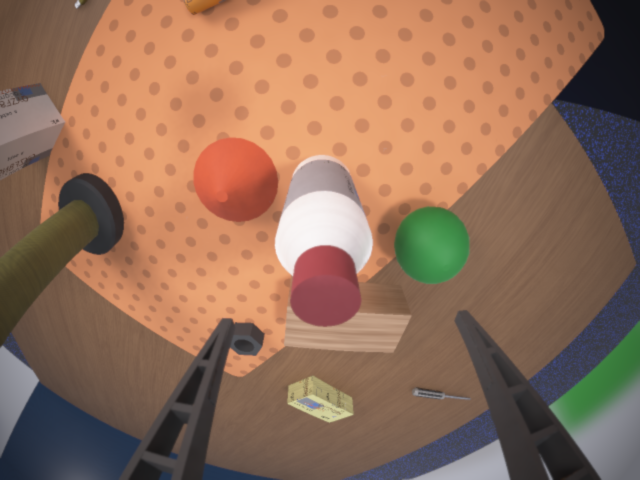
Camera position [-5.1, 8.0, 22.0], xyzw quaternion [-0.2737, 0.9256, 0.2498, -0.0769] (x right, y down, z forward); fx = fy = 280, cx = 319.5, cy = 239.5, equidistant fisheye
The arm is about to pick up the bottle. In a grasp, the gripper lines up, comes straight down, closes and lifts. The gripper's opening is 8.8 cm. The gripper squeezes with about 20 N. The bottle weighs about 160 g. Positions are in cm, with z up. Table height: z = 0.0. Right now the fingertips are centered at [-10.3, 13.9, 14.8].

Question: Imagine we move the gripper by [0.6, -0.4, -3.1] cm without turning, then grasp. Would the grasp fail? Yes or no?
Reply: No

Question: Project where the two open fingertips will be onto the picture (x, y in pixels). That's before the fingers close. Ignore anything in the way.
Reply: [241, 263] and [431, 259]

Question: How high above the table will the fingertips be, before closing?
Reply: 11.7 cm
